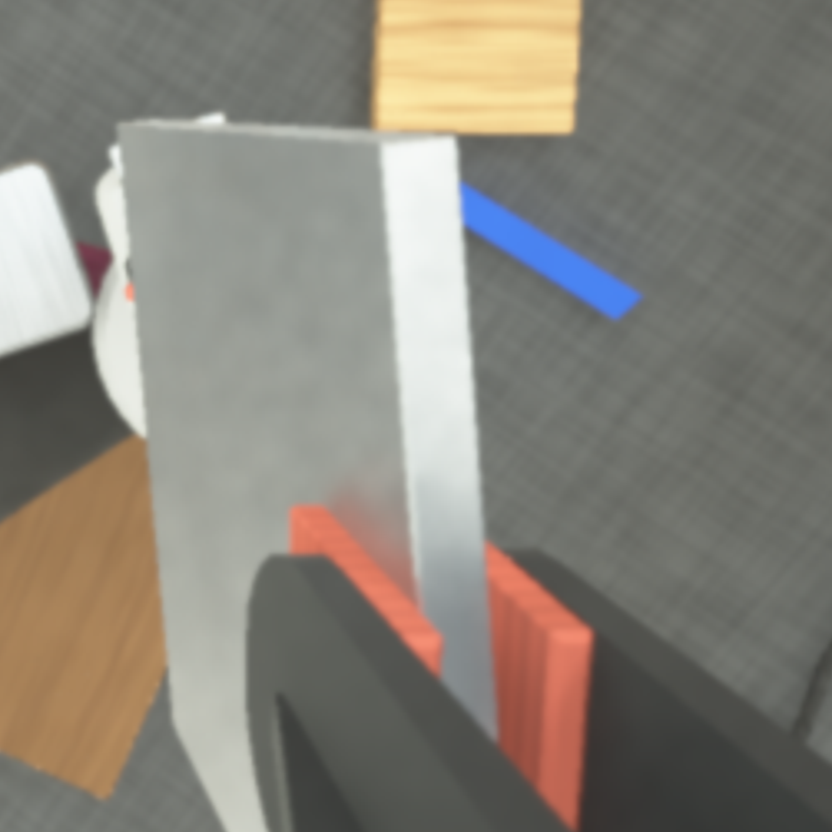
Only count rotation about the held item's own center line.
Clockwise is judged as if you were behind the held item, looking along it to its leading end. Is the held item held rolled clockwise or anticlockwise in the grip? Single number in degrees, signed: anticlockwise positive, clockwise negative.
5
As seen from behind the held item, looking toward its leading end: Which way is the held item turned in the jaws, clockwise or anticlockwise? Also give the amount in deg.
5° anticlockwise
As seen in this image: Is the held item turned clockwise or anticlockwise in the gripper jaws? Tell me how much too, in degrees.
5° anticlockwise
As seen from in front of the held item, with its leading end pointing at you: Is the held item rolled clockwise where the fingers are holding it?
Yes
